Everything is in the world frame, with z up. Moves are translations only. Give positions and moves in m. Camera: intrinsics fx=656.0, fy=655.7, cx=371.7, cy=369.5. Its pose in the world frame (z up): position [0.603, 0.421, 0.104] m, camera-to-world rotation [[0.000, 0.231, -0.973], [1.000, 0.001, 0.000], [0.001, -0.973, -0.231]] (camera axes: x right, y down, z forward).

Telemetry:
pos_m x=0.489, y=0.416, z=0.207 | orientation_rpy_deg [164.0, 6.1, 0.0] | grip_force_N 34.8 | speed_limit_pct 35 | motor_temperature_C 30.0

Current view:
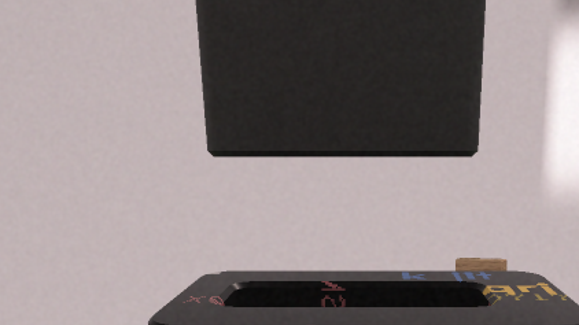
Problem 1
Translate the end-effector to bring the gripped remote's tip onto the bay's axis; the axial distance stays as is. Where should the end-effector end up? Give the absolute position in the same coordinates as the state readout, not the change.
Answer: x=0.492, y=0.418, z=0.207
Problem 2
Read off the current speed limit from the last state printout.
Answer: 35%
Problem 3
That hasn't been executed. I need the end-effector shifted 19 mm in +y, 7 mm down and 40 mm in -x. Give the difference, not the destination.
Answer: x=-0.040, y=0.019, z=-0.007
